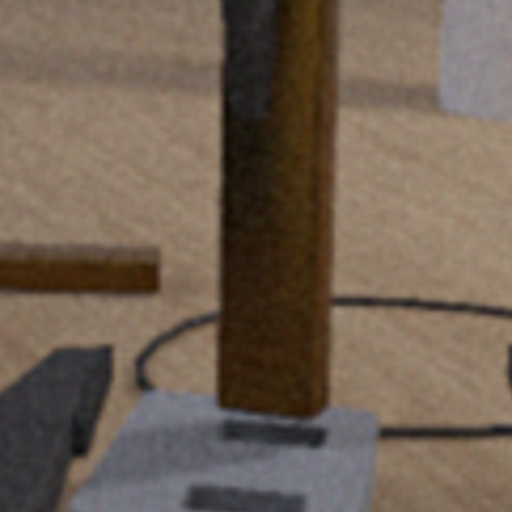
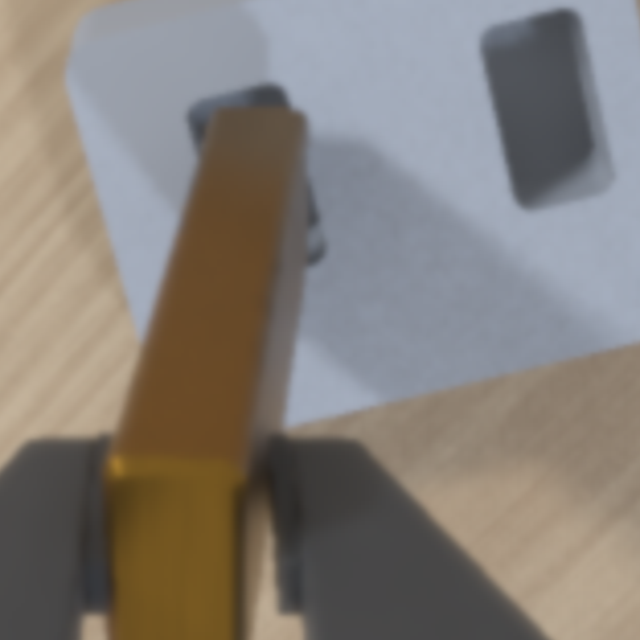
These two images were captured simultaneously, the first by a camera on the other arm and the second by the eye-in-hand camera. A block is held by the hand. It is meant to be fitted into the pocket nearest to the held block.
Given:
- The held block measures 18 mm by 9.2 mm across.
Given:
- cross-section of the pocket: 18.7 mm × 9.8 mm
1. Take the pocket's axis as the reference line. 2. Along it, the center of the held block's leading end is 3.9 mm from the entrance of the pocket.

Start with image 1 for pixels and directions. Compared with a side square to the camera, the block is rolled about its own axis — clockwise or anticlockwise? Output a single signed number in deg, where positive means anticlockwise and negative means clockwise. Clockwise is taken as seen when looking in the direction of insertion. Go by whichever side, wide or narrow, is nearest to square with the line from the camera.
-22
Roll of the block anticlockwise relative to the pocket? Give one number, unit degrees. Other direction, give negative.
-15
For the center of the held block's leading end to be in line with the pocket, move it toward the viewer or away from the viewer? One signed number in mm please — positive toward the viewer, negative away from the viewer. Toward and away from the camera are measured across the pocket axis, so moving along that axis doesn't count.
-0.1
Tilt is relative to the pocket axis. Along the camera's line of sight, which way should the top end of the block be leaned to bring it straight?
Toward the camera
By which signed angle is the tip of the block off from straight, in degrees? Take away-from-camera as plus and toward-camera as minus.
-7°
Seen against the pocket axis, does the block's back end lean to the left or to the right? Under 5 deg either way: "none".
none
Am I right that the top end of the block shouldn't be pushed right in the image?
No
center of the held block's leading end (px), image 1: (272, 411)
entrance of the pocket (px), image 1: (271, 433)
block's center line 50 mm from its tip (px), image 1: (279, 115)
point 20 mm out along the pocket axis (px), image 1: (277, 321)
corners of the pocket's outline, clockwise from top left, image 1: (222, 417), (329, 427), (323, 449), (211, 438)
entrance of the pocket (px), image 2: (257, 184)
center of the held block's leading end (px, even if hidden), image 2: (259, 195)
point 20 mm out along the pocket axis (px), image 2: (263, 247)
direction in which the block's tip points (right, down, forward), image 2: [0.10, -0.39, 0.92]
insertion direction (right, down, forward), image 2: [0.00, -0.32, 0.95]
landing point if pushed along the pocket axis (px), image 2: (258, 184)
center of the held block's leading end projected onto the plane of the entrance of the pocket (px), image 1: (271, 433)
